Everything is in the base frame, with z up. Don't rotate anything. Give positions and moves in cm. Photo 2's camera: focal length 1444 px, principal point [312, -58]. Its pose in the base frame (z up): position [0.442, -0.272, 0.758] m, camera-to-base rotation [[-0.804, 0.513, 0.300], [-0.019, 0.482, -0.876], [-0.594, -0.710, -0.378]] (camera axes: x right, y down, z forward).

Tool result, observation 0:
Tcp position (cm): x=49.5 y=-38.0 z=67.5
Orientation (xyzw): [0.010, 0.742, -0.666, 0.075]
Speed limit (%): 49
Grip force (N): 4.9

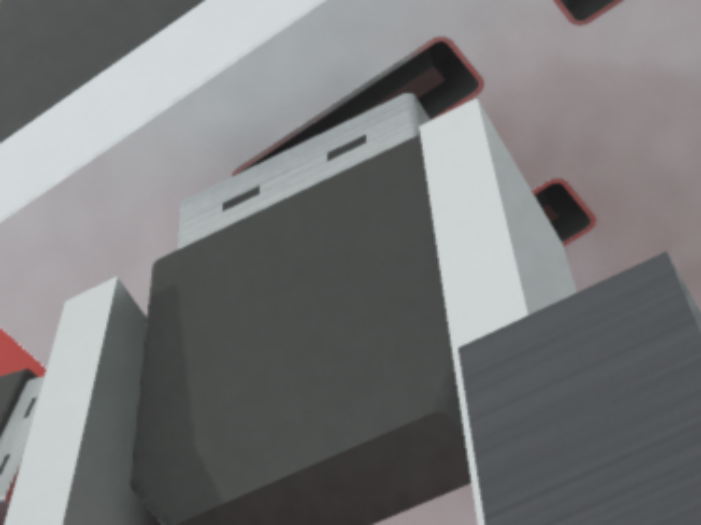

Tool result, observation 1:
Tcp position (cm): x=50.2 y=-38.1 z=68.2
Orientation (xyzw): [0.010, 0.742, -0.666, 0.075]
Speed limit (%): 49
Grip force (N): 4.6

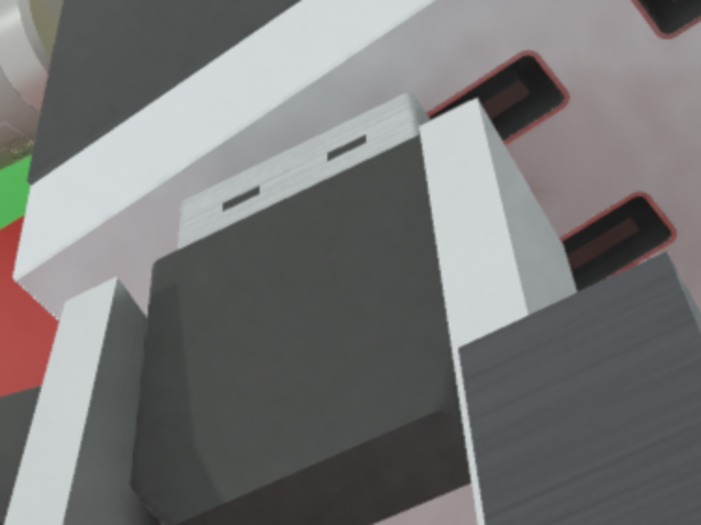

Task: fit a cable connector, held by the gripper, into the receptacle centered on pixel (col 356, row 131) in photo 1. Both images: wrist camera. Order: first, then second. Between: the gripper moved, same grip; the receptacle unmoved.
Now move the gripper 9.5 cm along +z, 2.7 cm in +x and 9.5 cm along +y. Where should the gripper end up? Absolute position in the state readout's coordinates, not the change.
x=52.9 y=-28.6 z=77.7
